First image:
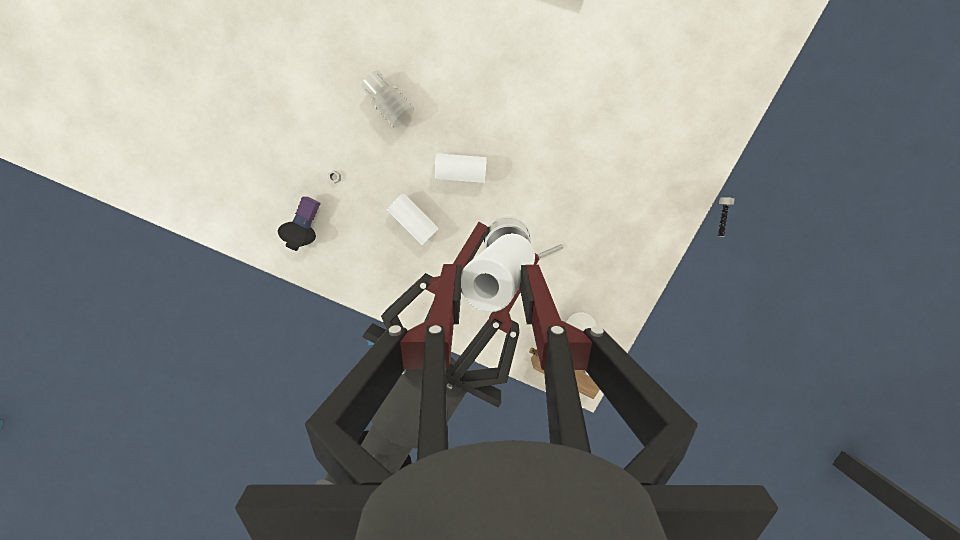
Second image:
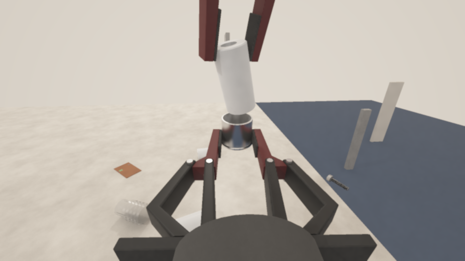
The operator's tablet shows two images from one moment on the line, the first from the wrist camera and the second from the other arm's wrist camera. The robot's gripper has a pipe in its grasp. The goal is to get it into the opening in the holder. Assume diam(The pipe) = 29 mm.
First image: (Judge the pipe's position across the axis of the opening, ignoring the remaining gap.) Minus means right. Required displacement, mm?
3.1 mm

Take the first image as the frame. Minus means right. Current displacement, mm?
-3.1 mm

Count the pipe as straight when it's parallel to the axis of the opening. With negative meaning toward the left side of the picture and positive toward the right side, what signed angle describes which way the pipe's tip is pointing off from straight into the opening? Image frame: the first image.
+14°

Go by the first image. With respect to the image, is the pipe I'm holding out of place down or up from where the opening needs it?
down

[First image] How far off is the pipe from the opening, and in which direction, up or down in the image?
2.1 mm down

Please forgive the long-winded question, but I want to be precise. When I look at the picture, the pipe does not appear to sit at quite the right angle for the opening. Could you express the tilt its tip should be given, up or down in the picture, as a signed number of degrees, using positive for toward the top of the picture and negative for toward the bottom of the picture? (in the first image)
-2°

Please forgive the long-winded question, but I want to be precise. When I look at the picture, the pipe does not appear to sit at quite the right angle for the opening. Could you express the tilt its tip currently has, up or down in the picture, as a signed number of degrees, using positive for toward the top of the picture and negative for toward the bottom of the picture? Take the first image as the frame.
+2°
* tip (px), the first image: [512, 255]
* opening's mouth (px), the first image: [507, 248]
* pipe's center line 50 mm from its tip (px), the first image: [490, 280]
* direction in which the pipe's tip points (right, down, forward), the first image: [0.31, -0.30, 0.90]
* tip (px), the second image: [240, 106]
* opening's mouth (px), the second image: [237, 117]
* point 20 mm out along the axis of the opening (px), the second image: [237, 98]
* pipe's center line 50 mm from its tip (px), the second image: [230, 54]
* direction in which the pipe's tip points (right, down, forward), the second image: [0.20, 0.77, 0.60]
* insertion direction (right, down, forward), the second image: [0.00, 0.87, 0.48]
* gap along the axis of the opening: 12.2 mm
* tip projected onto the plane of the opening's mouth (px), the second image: [240, 117]
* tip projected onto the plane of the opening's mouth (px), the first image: [512, 251]

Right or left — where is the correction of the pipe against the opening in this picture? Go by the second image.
Left

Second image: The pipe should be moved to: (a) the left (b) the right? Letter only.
a
